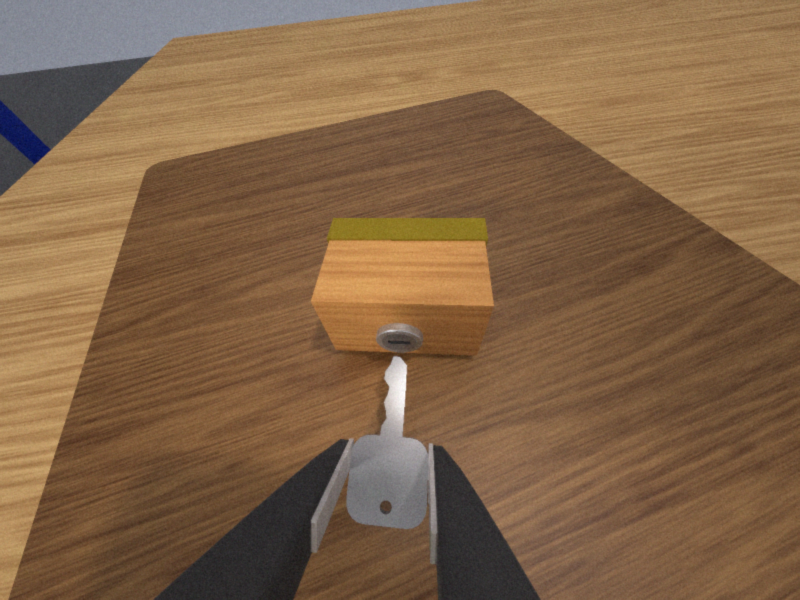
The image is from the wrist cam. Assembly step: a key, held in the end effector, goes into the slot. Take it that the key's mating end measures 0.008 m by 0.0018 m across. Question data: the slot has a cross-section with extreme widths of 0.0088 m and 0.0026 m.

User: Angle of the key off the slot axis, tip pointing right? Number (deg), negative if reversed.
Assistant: -1

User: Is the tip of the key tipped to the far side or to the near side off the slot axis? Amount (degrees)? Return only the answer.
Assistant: near side, 19°

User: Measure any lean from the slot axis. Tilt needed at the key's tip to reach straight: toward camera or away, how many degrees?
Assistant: Away, 19°

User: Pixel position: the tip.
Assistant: [396, 356]

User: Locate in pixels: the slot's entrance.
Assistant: [399, 342]

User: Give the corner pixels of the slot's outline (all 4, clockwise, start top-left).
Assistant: [387, 340], [410, 341], [410, 344], [388, 343]

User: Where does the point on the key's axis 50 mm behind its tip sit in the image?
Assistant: [386, 509]

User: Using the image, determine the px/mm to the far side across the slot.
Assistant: 1.2

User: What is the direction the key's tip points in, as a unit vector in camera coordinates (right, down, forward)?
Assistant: [0.07, -0.95, 0.29]

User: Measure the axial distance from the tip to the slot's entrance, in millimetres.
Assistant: 7 mm

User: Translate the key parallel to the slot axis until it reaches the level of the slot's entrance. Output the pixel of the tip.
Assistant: [398, 341]

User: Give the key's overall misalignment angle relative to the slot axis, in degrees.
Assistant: 19°
